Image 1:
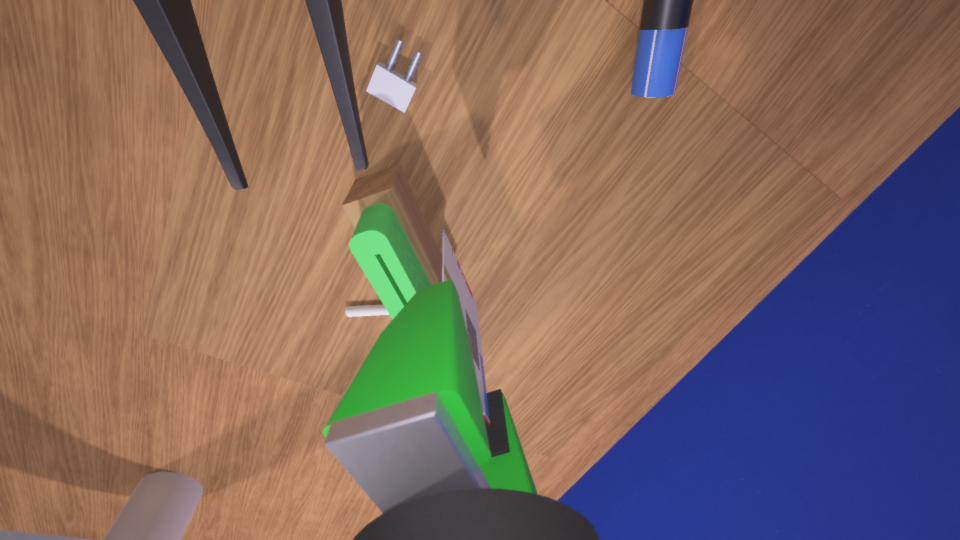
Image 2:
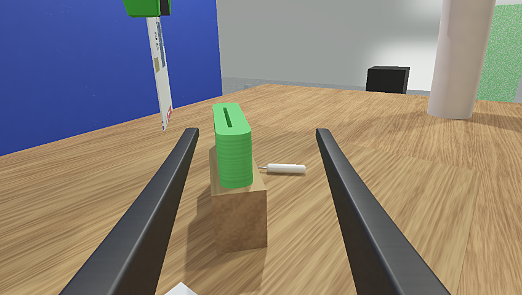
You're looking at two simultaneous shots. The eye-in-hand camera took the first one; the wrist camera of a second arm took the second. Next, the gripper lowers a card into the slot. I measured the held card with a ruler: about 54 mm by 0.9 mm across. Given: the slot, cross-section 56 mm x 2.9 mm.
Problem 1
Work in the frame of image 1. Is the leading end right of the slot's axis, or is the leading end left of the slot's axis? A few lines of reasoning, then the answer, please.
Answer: Leading end at (460, 268), slot at (398, 292)
Gap along the axis ≈ 1.5 mm
Pushed straight in, it lands at (460, 267)
Its miss has a component of 60.5 px right
Scale that way ≈ 1.71 px/mm
Offset = 60.5 / 1.71 = 35.4 mm
So: right

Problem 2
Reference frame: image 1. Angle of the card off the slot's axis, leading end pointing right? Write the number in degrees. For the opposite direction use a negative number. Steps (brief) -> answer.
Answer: Leading end at (460, 268)
30 mm back along its center line: (462, 300)
If it were straight, that would be at (462, 300)
The difference has a component of 0.0 px left
At about 1.93 px/mm, that's 0.0 / 1.93 = 0.0 mm
Its back end leans asin(0.0 / 30) = 0° that way
So: 0

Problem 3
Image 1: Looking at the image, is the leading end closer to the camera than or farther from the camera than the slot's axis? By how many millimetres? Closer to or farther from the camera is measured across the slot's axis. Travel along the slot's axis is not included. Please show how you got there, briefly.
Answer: Image 1: leading end at (460, 268), slot at (398, 292)
Image 2: leading end at (168, 119), slot at (227, 116)
Let g be the gap along the axis, d the offset away from image 1's camera, and s the offset to the right in image 1
s ≈ 35.4 mm
In image 1 it looks -18.3 mm out along the axis: 0.6 g + 0.79 d - 0.1 s = -18.3
In image 2 it looks 0.0 mm out along the axis: 0.97 g + 0.24 d + 0.09 s = 0.0
Solving: g = 1.6 mm, d = -19.9 mm
So: closer, 19.9 mm

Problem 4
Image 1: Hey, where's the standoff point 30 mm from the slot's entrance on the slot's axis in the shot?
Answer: (393, 325)

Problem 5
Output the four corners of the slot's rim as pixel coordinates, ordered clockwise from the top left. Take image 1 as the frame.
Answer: (374, 255), (379, 253), (419, 324), (415, 325)

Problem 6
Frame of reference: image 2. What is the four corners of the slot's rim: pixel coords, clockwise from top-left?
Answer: (222, 107), (226, 107), (232, 127), (228, 127)

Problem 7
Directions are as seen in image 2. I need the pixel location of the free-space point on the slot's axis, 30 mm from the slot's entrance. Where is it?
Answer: (224, 74)

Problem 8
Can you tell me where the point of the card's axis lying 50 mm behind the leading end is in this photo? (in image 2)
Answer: (157, 42)

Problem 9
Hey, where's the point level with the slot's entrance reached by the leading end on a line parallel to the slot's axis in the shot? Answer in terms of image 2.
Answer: (168, 121)
